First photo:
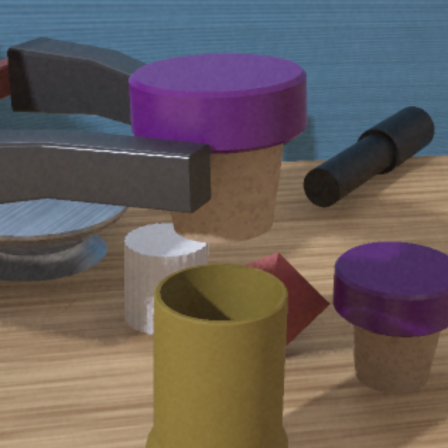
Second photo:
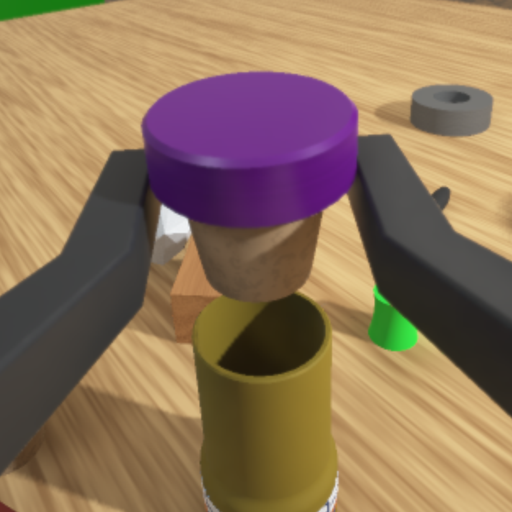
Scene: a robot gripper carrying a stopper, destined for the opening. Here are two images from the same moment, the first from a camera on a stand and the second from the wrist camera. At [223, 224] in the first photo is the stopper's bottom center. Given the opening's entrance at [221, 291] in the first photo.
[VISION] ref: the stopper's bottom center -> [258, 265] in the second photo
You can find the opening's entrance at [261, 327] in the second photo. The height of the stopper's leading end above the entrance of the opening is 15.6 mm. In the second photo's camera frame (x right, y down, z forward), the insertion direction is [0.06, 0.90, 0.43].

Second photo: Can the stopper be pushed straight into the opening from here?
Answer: No. Tilt the stopper's top 4° away from the camera, pivoting on its bottom. Then slide it straight in.
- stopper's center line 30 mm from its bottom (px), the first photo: [218, 86]
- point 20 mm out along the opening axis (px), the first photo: [223, 204]
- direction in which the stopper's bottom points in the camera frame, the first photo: [0.01, 0.97, 0.25]
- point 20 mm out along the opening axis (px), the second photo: [257, 246]
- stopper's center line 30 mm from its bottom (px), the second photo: [249, 125]
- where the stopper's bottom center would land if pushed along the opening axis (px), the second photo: [261, 327]
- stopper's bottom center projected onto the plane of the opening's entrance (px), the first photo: [221, 291]
